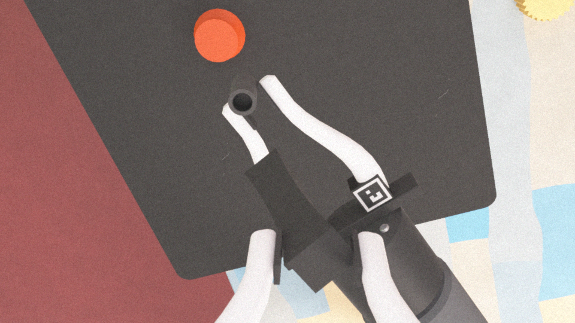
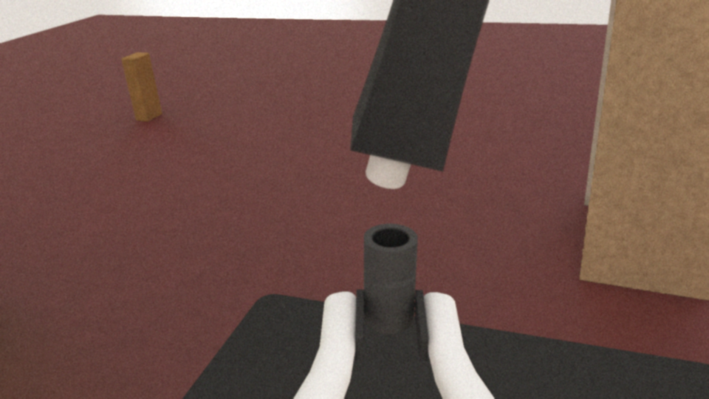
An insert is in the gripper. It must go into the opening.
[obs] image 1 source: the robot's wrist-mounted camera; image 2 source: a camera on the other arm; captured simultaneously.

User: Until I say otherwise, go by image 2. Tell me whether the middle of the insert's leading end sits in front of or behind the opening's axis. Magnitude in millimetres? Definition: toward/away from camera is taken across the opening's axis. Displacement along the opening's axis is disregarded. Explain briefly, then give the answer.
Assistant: Image 2: tip at [384, 178], opening at [390, 237]
Image 1: tip at [266, 166], opening at [242, 102]
Let g be the gap along the axis, d the offset away from image 2's camera, and s the offset to the right in image 2
s ≈ -1.4 mm
In image 2 it looks 10.8 mm out along the axis: 0.85 g + 0.53 d = 10.8
In image 1 it looks 24.7 mm out along the axis: 0.35 g - 0.68 d - 0.64 s = 24.7
Solving: g = 26.1 mm, d = -21.5 mm
So: 21.5 mm in front
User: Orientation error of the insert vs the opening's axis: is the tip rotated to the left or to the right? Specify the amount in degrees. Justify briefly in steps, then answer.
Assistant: Tip at [384, 178]
30 mm back along its center line: [433, 18]
If it were straight, that would be at [387, 10]
The difference has a component of 45.7 px to the right
At about 6.26 px/mm, that's 45.7 / 6.26 = 7.3 mm
Its rear end leans asin(7.3 / 30) = 14° that way, so its tip points to the left
So: 14° left
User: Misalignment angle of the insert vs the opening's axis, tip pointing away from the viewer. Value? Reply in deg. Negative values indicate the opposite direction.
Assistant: 2
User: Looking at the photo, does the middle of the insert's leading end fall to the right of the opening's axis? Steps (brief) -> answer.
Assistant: Tip at [384, 178], opening at [390, 237]
Gap along the axis ≈ 25.9 mm
Pushed straight in, it lands at [382, 292]
Its miss has a component of 6.5 px to the left
Scale that way ≈ 4.56 px/mm
Offset = 6.5 / 4.56 = 1.4 mm
So: no
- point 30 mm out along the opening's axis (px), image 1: [238, 129]
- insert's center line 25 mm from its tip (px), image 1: [281, 190]
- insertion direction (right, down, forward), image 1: [-0.03, -0.46, 0.89]
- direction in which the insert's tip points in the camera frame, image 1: [-0.26, -0.35, 0.90]
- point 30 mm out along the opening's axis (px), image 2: [393, 116]
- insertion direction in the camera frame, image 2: [0.01, 0.88, 0.47]
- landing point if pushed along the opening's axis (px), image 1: [266, 140]
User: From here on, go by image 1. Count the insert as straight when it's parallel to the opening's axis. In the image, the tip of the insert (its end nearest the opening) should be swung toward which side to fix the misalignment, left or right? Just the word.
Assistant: right
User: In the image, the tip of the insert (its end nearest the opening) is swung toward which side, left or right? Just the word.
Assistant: left
